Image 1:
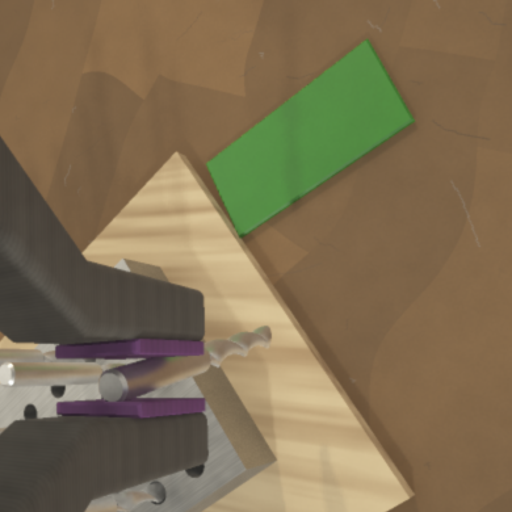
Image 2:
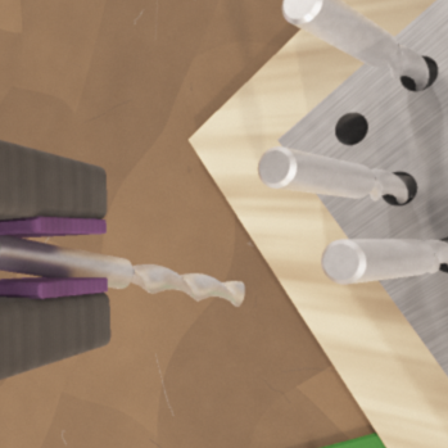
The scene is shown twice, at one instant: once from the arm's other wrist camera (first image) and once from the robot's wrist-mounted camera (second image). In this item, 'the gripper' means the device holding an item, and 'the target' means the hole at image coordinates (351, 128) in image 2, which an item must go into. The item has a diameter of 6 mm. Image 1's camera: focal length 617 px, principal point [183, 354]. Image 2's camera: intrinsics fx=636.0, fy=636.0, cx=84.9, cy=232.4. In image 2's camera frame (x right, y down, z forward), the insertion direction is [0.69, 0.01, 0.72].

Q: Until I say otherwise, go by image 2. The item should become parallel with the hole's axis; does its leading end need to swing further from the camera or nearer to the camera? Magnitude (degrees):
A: Further, 6°
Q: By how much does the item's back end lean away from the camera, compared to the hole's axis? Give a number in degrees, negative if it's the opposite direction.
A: +6
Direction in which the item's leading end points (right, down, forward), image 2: [0.74, 0.17, 0.65]
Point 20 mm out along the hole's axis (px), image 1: [153, 475]
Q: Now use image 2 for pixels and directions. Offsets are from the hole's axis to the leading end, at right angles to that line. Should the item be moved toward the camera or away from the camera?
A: toward the camera
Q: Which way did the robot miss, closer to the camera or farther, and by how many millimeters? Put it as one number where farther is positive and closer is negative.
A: +22 mm
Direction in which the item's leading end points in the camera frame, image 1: [0.48, -0.14, 0.87]
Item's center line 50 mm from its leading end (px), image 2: [83, 266]
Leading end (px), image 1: [266, 336]
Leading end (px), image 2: [239, 294]
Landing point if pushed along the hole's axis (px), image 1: [272, 337]
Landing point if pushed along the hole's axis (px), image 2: [247, 293]
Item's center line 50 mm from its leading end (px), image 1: [174, 366]
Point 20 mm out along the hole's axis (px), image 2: [311, 115]
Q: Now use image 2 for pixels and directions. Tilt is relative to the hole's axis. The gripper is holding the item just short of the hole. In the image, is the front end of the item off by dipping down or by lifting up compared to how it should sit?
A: down
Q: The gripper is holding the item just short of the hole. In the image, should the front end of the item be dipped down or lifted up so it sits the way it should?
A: up
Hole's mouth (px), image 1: [194, 465]
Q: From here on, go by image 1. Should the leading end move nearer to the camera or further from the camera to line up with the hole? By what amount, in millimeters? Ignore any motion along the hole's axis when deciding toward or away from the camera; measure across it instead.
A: Further, 30 mm
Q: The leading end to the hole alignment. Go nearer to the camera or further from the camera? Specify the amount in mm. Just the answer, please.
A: Further, 30 mm
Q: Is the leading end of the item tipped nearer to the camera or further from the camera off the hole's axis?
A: Further
